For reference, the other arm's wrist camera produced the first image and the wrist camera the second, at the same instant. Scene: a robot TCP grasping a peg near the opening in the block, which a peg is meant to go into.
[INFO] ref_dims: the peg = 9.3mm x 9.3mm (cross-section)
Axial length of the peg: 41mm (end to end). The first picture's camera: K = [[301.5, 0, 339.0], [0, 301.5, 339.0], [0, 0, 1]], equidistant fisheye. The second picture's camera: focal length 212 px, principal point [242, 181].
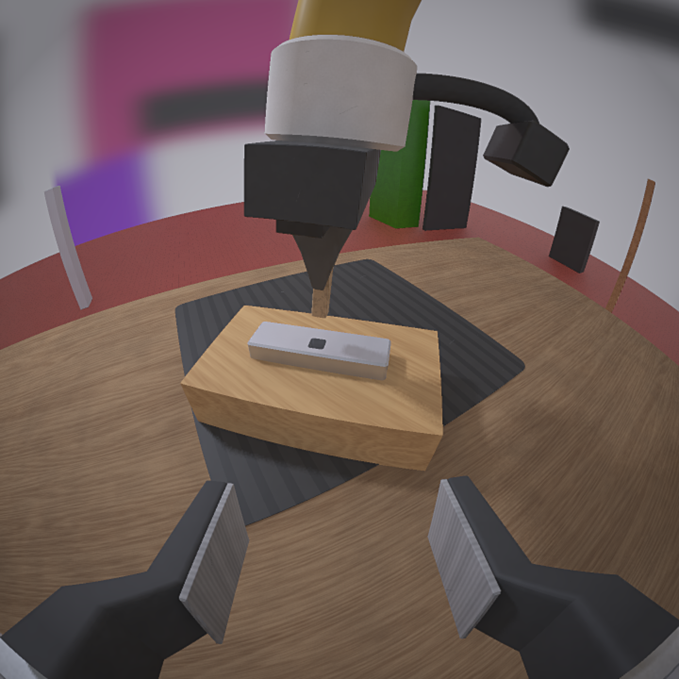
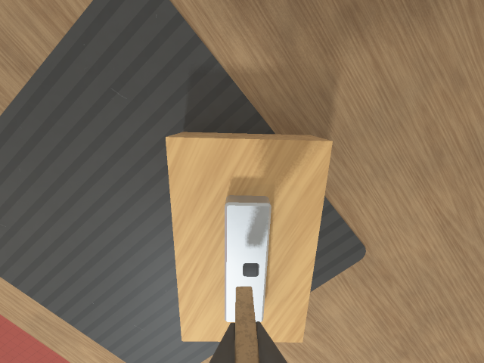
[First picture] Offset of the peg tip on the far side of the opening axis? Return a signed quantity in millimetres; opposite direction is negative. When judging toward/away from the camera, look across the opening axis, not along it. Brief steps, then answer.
The first picture: leading end at [320, 313], opening at [317, 343]
The second picture: leading end at [243, 293], opening at [250, 269]
Let g be the gap along the axis, d the offset away from the first picture's camera, and s the offset to the right in the first picture
s ≈ 2.3 mm
In the first picture it looks 18.7 mm out along the axis: 0.79 g + 0.62 d = 18.7
In the second picture it looks -4.8 mm across the axis (right is positive): -0.98 d - 0.19 s = -4.8
Solving: g = 20.2 mm, d = 4.5 mm
So: 4.5
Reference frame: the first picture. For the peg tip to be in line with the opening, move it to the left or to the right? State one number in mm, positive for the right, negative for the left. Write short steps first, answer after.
Leading end at [320, 313], opening at [317, 343]
Gap along the axis ≈ 20.3 mm
Pushed straight in, it lands at [320, 339]
Its miss has a component of 3.5 px to the right
Scale that way ≈ 1.53 px/mm
Offset = 3.5 / 1.53 = 2.3 mm
So: -2.3
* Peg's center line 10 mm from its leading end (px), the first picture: [321, 299]
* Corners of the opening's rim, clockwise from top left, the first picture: [311, 337], [327, 339], [323, 349], [306, 347]
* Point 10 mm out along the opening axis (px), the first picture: [316, 331]
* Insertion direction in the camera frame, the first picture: [-0.02, 0.79, 0.61]
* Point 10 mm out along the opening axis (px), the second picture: [251, 281]
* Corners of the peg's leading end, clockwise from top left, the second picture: [235, 286], [252, 286], [252, 300], [235, 301]
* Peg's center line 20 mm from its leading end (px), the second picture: [245, 324]
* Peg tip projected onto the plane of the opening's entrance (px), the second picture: [243, 268]
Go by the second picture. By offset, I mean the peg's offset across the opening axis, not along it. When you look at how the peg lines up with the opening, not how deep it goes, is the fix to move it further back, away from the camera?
Yes
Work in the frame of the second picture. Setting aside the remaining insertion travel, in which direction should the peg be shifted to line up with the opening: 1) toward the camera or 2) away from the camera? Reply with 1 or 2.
2
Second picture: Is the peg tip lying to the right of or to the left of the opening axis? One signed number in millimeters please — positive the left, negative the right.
4.8
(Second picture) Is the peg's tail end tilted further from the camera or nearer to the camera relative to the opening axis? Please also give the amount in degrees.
5° nearer
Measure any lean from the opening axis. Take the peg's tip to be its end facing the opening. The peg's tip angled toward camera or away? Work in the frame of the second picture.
away
